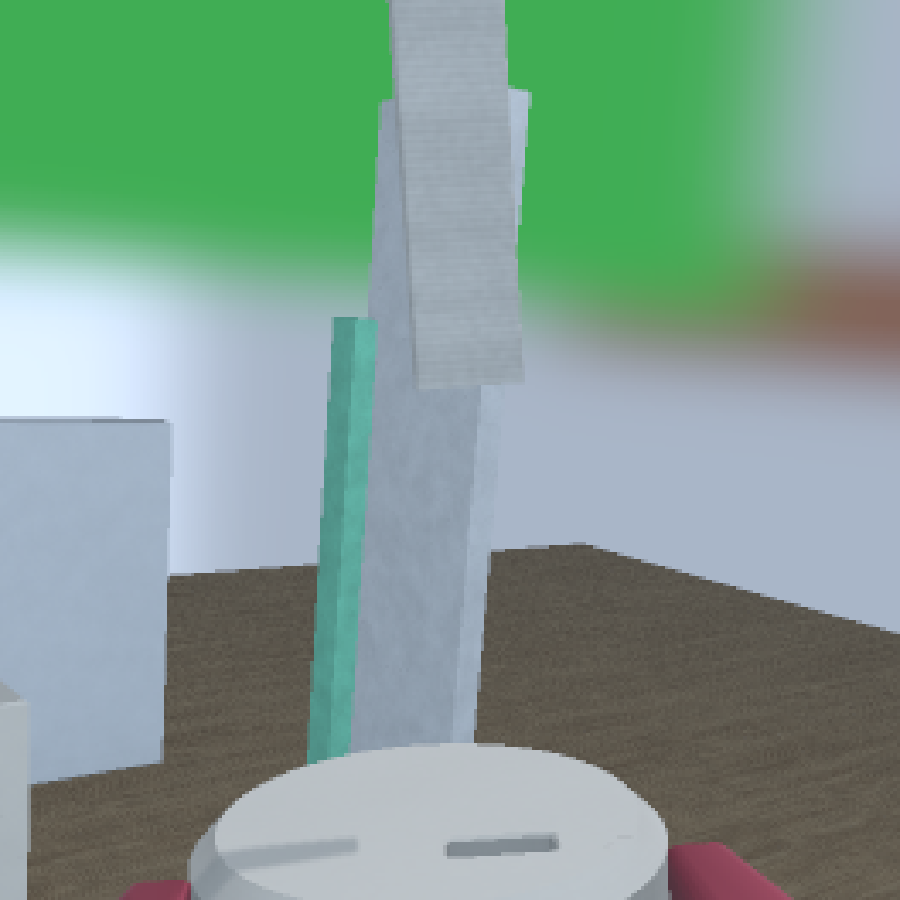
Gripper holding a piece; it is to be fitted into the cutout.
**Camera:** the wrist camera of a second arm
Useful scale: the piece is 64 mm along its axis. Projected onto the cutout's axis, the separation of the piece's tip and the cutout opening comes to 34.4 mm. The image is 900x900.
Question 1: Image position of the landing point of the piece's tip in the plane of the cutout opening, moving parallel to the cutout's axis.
(489, 821)
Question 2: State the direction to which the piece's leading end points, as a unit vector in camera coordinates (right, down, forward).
[0.06, 0.98, 0.20]
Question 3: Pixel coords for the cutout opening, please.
(500, 844)
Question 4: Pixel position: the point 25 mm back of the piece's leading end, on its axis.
(447, 26)
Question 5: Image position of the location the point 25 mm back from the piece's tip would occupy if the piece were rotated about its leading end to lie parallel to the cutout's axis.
(451, 27)
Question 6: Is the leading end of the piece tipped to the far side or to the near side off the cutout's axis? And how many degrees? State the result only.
far side, 1°
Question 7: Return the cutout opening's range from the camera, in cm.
9.9 cm
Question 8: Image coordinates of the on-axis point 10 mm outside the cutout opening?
(494, 718)
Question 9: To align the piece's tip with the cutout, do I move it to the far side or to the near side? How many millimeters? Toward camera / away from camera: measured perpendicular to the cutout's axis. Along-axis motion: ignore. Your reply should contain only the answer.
near side, 4.6 mm
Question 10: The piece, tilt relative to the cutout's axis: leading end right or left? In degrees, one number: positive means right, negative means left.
1
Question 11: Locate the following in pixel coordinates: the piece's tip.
(468, 385)
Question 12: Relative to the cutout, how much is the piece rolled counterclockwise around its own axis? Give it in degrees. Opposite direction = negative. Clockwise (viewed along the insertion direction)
5
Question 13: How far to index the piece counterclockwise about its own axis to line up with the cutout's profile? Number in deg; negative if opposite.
-5
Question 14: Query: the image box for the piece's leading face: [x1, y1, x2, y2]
[413, 381, 524, 390]
